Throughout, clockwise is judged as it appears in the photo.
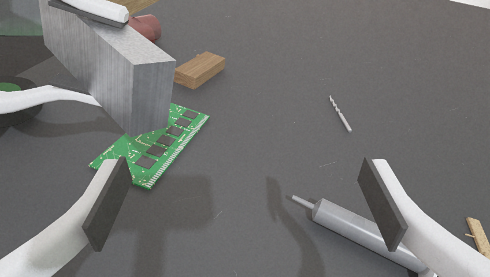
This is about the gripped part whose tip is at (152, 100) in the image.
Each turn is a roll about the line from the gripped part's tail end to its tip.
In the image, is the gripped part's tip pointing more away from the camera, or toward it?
toward
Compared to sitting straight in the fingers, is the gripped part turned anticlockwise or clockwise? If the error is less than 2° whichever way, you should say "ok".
anticlockwise
